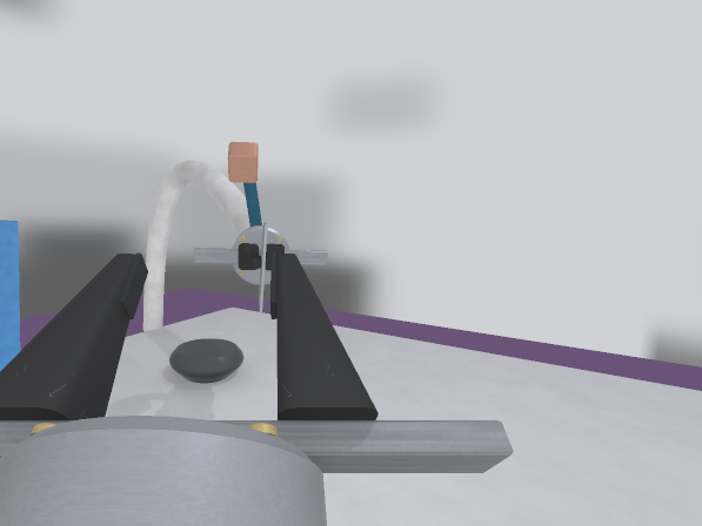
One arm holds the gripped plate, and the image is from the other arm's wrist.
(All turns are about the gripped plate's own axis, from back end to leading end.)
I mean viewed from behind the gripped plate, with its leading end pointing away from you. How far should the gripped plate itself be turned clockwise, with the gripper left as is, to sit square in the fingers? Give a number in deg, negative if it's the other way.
2
